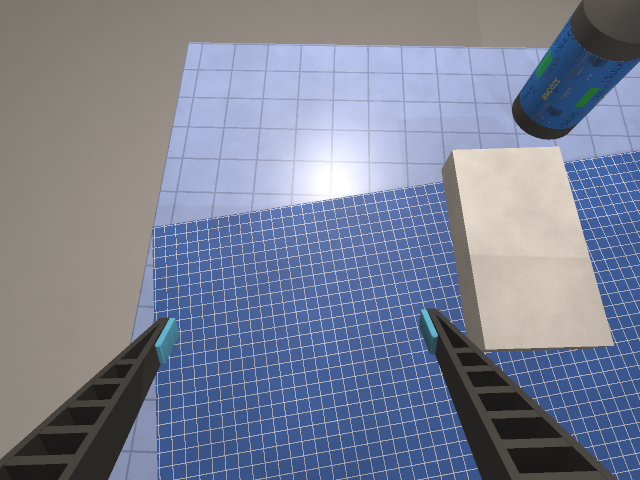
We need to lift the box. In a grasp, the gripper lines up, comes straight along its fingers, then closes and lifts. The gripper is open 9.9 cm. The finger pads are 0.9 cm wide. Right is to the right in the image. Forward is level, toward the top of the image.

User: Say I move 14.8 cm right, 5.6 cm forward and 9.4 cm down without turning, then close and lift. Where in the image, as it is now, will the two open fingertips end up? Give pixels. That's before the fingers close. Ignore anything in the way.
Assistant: [452, 260] and [598, 255]

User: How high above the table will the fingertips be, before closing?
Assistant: 2.7 cm

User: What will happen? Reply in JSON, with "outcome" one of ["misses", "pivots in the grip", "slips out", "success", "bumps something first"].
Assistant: {"outcome": "success"}
